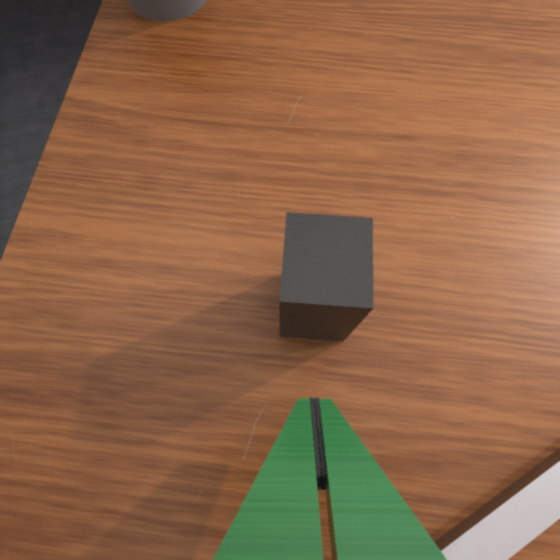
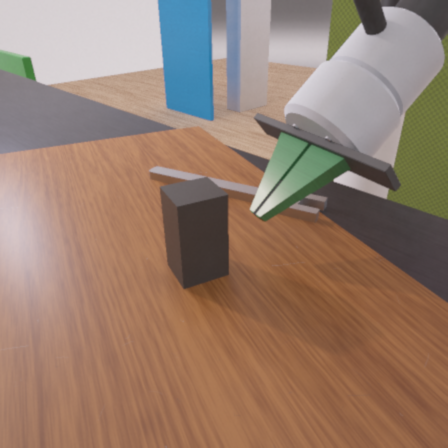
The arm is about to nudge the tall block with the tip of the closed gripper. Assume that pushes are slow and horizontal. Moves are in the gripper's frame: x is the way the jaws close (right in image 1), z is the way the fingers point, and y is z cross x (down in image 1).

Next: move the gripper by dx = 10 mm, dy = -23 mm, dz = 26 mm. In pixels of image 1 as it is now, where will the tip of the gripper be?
[335, 316]

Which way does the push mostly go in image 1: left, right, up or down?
up

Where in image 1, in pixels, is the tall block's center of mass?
[319, 286]

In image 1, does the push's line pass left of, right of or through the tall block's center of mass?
Right of it

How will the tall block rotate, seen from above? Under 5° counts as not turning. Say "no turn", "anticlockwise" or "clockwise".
anticlockwise
